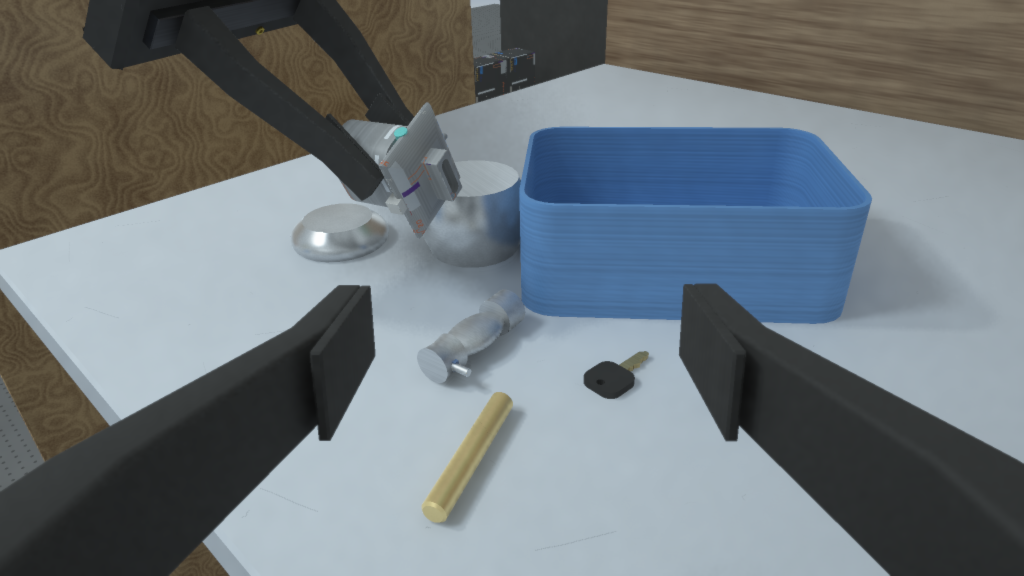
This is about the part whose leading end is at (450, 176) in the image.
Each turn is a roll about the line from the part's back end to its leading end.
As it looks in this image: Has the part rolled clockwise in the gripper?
No
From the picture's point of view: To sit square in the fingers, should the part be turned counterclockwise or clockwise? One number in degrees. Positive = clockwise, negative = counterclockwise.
+24
